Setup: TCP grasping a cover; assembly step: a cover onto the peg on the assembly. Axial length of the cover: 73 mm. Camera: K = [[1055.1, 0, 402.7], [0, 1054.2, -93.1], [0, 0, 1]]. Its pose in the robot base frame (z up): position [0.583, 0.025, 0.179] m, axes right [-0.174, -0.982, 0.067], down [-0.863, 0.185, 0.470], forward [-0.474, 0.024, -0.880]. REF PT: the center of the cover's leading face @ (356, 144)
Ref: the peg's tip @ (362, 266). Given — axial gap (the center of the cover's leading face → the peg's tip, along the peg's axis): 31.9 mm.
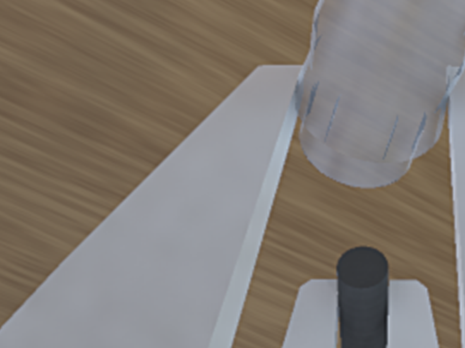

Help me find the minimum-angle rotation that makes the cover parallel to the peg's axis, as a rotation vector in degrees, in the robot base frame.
[-1, 1, 15]
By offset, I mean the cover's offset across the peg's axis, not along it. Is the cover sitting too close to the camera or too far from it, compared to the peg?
Too close
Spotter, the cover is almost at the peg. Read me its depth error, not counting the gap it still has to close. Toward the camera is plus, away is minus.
+3.3 mm
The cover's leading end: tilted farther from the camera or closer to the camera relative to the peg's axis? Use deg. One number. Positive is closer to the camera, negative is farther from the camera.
-1
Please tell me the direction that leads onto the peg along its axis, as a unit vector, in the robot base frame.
[-0.98, 0.17, -0.06]
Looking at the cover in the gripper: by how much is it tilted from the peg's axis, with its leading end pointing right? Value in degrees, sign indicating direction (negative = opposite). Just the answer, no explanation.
-15
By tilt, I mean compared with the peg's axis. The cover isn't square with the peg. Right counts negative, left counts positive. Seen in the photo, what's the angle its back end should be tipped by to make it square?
15°
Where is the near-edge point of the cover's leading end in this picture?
(357, 188)
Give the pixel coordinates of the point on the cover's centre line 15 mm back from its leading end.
(379, 72)
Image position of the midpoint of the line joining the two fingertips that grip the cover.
(375, 78)
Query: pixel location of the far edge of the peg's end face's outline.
(361, 246)
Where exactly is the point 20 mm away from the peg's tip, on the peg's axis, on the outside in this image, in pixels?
(359, 183)
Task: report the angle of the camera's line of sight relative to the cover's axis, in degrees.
47
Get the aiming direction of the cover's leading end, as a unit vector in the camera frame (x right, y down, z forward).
[-0.25, 0.82, 0.51]
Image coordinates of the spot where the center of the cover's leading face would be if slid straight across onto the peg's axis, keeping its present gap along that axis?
(357, 129)
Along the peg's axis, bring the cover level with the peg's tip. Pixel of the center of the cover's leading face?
(361, 282)
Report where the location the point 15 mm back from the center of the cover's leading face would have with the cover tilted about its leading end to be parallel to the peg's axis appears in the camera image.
(353, 69)
